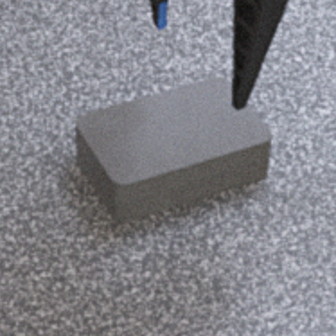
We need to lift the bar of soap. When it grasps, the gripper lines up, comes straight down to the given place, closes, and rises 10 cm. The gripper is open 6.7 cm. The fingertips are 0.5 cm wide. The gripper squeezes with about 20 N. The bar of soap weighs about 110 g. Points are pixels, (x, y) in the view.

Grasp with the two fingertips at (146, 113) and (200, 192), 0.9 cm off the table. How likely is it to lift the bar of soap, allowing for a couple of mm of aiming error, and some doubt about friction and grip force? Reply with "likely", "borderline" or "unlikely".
likely
